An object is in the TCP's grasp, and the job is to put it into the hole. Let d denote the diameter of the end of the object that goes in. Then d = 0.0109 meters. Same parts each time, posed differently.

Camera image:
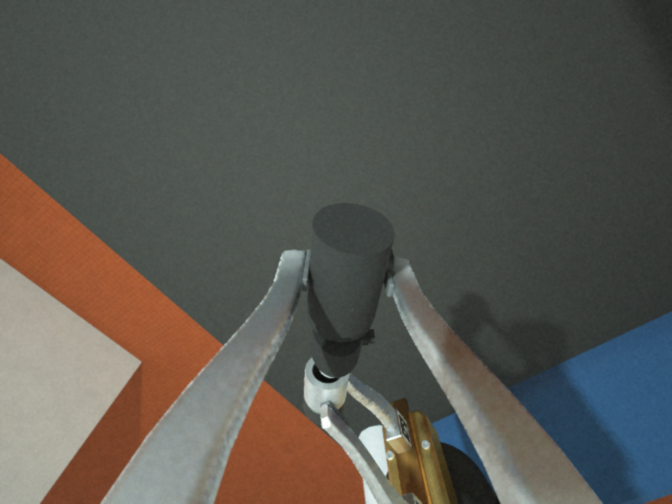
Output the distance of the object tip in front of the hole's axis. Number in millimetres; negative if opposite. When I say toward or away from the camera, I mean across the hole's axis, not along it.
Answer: +1.0

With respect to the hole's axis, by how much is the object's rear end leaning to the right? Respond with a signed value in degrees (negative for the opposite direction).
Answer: +1

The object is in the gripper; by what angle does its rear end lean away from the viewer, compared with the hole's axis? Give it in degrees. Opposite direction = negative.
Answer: -4

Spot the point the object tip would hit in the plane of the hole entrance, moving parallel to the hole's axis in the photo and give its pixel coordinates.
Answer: (331, 372)

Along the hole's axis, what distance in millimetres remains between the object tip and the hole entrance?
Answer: 3.7 mm

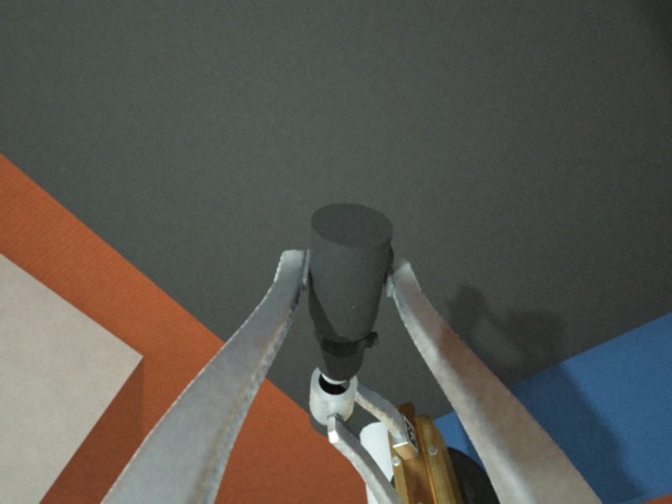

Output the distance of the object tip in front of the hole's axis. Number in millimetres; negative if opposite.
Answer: -1.5

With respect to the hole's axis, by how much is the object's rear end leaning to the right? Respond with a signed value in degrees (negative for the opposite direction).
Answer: -1

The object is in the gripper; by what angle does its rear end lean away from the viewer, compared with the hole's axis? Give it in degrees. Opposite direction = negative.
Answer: 0

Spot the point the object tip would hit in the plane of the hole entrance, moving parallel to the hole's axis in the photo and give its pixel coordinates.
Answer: (335, 377)

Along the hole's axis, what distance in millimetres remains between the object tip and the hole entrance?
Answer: 3.0 mm

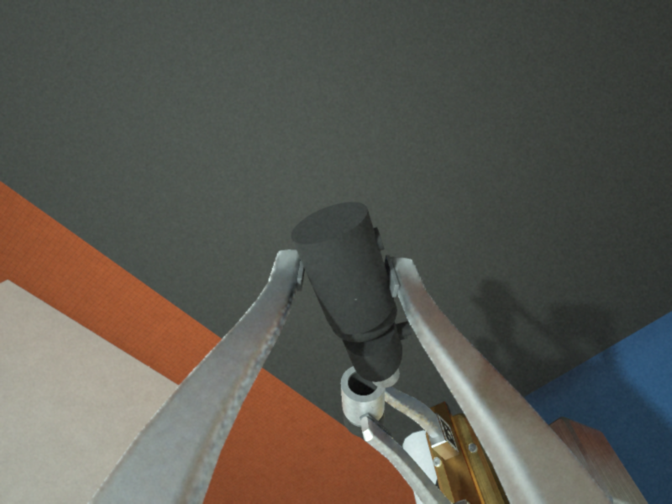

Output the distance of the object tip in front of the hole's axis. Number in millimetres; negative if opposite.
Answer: +5.9

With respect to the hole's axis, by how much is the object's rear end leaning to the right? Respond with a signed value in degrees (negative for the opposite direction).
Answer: -16

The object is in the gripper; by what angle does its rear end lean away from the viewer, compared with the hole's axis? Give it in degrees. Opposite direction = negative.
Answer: +1

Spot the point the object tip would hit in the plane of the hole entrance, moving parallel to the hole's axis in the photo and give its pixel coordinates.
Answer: (384, 396)

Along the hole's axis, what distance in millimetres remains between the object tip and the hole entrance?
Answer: 11.6 mm

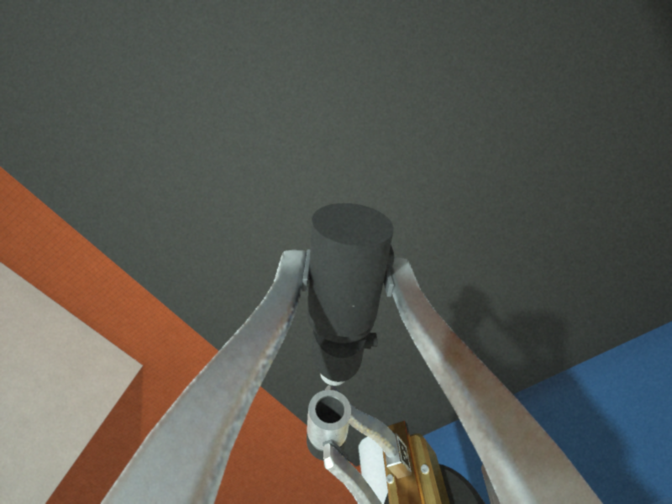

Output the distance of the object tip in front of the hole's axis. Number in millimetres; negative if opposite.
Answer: 0.0

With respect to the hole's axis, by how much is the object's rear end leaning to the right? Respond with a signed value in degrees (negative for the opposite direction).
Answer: 0

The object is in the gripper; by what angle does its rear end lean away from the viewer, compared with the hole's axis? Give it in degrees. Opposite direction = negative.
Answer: 0

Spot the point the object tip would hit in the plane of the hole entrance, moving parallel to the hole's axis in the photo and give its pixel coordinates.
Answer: (329, 408)

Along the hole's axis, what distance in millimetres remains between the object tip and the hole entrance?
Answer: 22.3 mm

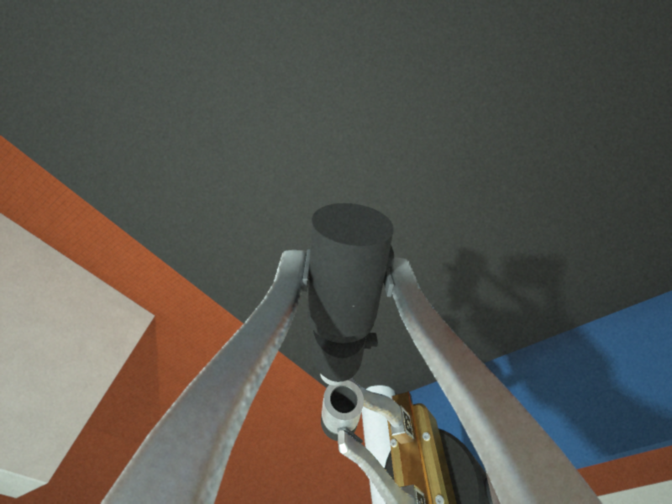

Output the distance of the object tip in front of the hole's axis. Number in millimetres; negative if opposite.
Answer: +4.0

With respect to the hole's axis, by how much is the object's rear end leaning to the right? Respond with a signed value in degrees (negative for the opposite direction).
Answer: -2

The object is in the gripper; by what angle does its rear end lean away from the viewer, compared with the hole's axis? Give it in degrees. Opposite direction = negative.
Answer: +9

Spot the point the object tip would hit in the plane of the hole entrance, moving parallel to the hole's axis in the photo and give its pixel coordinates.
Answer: (329, 404)

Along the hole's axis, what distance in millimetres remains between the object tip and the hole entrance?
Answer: 25.7 mm

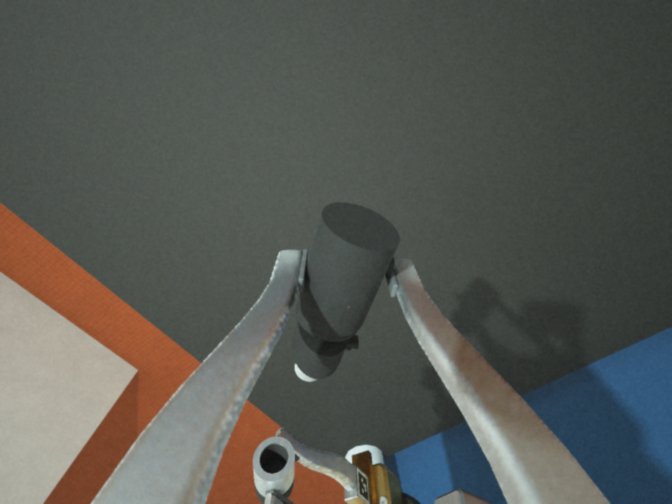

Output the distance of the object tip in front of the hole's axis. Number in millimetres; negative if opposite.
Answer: -6.4

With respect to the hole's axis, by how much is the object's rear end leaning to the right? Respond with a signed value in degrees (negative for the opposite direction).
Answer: +11

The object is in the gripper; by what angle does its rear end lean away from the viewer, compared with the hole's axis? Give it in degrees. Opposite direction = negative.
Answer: -2

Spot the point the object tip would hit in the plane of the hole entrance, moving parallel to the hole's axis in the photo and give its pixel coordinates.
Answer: (304, 440)

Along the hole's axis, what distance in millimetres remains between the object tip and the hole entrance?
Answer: 48.8 mm

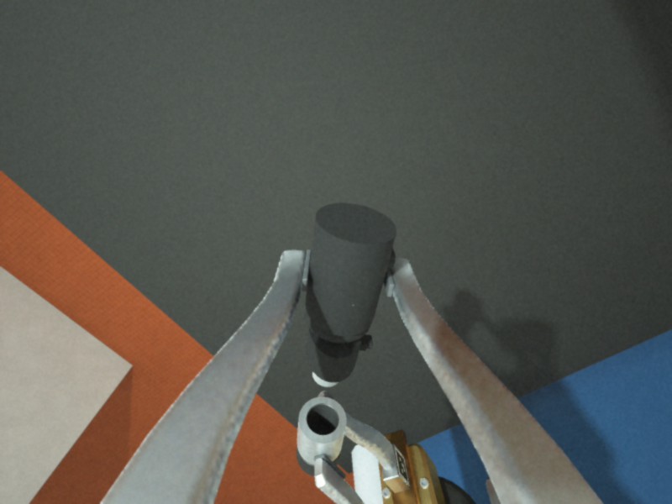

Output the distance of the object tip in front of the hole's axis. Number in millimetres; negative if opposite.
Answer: -8.9

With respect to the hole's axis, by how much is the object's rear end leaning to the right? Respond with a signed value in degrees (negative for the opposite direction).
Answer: +2

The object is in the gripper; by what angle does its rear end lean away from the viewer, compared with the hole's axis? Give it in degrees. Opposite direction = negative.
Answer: +1

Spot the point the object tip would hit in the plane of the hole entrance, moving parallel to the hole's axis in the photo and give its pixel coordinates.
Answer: (323, 397)

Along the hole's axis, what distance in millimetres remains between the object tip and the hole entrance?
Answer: 13.2 mm

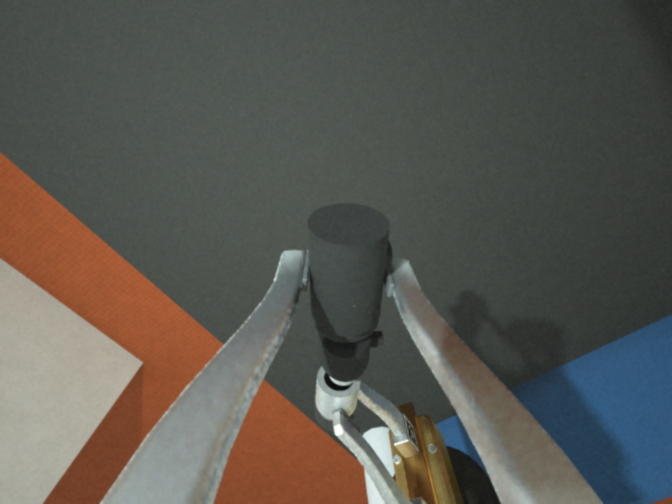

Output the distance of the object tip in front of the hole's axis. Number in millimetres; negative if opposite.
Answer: +4.6

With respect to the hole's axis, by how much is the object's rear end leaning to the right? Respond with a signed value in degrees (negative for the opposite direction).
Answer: -4

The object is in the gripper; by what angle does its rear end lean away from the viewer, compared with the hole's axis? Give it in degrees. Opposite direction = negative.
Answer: -1

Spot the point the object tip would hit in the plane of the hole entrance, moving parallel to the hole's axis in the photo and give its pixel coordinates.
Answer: (341, 387)

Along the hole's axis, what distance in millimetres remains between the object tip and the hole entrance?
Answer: 8.4 mm
